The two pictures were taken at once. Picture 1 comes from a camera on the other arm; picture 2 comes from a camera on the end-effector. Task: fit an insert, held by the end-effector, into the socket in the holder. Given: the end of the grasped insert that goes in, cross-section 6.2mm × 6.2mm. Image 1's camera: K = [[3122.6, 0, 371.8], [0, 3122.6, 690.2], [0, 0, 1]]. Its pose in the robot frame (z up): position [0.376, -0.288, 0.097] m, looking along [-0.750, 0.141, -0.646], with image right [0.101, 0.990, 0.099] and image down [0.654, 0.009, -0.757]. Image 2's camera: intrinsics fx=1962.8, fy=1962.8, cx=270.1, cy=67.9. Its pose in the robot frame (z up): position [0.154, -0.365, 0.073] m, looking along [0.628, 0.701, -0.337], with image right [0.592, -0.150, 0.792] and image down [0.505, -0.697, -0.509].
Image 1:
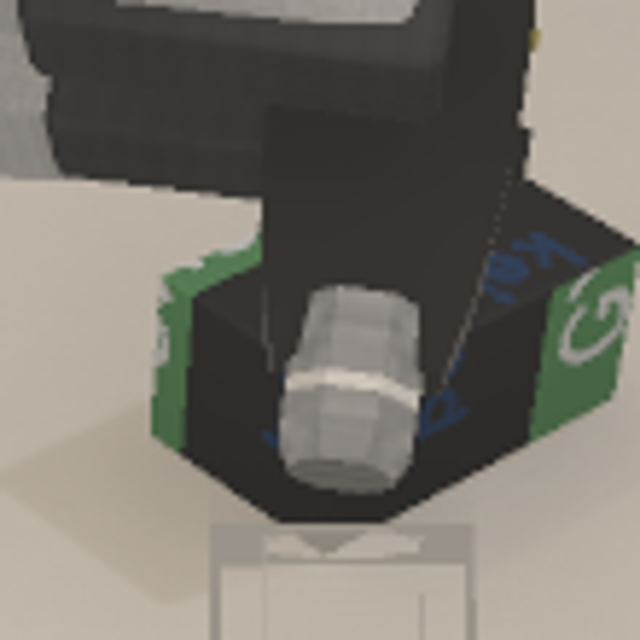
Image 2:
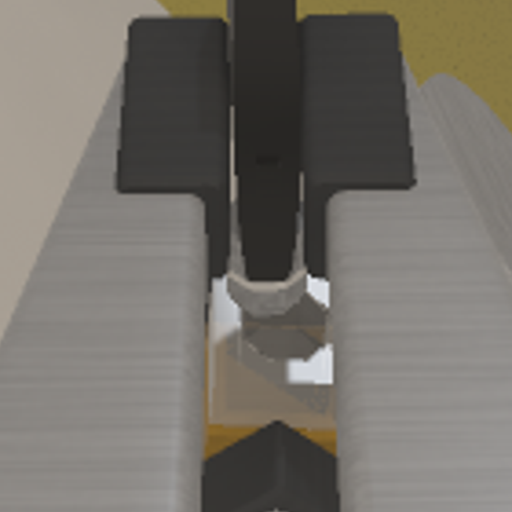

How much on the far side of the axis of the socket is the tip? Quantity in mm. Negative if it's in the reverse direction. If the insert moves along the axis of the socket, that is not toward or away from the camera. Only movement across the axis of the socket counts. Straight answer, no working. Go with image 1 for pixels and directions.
+1.9
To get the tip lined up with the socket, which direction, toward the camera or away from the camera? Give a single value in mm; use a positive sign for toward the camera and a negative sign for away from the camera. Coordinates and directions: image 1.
+1.9
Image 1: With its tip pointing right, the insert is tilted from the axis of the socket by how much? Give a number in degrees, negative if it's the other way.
-8
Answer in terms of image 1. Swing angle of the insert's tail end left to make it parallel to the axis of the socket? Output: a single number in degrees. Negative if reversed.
+8
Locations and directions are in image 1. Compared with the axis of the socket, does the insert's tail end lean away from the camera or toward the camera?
Away
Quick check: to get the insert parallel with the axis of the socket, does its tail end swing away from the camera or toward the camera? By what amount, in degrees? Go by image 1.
Toward, 6°
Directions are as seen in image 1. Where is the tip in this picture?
(340, 475)
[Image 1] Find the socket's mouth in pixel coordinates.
(342, 545)
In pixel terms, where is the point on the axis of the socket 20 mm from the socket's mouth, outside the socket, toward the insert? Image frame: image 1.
(339, 120)
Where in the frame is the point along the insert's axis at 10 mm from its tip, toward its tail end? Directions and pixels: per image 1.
(370, 274)
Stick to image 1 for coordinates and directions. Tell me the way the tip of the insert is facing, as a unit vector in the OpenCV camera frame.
[-0.14, 0.97, -0.22]
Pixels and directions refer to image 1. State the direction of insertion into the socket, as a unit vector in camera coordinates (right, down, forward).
[0.01, 0.99, -0.12]
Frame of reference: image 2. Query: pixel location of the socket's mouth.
(286, 323)
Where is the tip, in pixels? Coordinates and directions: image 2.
(266, 294)
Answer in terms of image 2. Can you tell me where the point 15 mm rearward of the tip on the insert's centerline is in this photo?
(264, 145)
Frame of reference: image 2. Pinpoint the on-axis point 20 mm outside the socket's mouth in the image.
(314, 153)
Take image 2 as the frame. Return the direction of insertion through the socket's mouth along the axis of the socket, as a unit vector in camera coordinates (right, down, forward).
[-0.10, 0.72, 0.69]
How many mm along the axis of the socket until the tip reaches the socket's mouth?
3.6 mm
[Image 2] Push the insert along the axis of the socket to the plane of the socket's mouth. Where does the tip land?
(262, 322)
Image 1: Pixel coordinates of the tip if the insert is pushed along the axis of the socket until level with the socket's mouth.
(341, 551)
